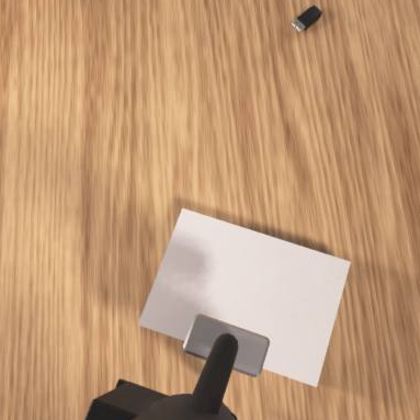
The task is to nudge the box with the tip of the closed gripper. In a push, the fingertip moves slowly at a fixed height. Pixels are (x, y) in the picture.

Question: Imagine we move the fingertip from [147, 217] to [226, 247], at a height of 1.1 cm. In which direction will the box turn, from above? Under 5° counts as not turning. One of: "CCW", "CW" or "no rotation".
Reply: CW
